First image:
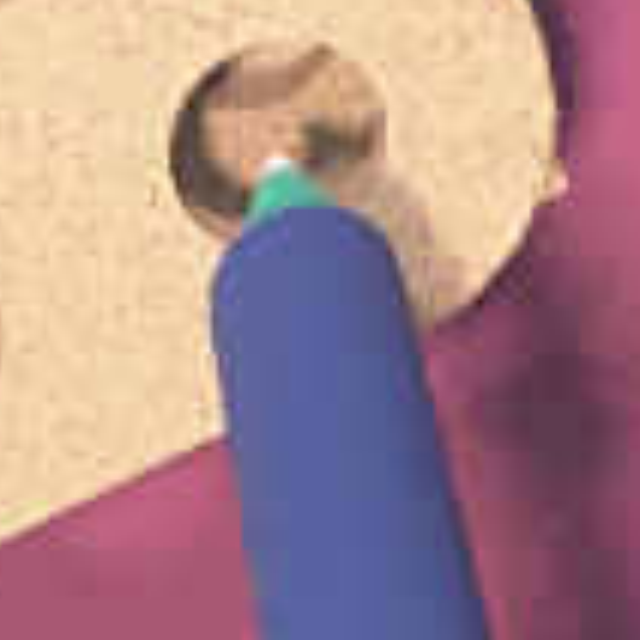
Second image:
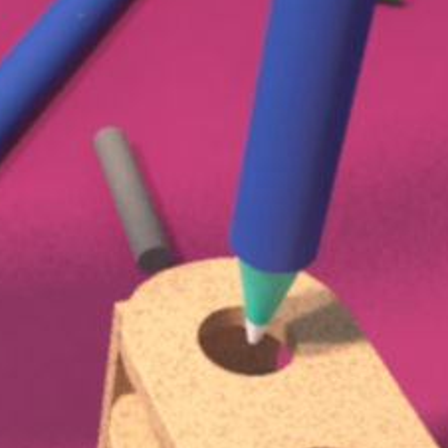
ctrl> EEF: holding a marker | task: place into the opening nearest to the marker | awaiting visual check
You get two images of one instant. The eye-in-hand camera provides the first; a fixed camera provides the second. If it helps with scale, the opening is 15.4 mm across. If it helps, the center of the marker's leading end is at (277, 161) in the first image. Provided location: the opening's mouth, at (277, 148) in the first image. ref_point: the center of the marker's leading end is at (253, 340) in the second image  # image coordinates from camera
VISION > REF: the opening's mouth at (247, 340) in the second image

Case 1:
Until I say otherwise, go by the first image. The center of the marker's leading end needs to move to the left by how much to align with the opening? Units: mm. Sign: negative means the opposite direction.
-0.2
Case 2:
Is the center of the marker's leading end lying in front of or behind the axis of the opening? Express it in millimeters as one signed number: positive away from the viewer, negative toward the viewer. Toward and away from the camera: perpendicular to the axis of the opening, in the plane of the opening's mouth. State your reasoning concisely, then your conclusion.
The first image: leading end at (277, 161), opening at (277, 148)
The second image: leading end at (253, 340), opening at (247, 340)
Let g be the gap along the axis, d the offset away from the first image's camera, and s the offset to the right in the first image
s ≈ -0.2 mm
In the first image it looks 0.9 mm out along the axis: 0.44 g + 0.9 d = 0.9
In the second image it looks 0.2 mm out along the axis: 0.73 g + 0.23 d + 0.64 s = 0.2
Solving: g = 0.2 mm, d = 0.9 mm
Answer: 0.9
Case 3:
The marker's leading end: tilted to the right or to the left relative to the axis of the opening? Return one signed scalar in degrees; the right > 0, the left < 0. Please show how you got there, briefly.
Leading end at (277, 161)
50 mm back along its center line: (356, 552)
If it were straight, that would be at (363, 552)
The difference has a component of 6.9 px to the left
At about 17.2 px/mm, that's 6.9 / 17.2 = 0.4 mm
Its tail end leans asin(0.4 / 50) = 0° that way
Answer: 0
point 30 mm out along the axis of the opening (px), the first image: (325, 365)
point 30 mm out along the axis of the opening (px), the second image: (278, 184)
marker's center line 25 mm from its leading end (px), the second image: (279, 213)
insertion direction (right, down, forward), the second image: [-0.12, 0.71, 0.69]
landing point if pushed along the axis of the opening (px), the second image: (253, 341)
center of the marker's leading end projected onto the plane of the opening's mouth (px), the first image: (277, 160)
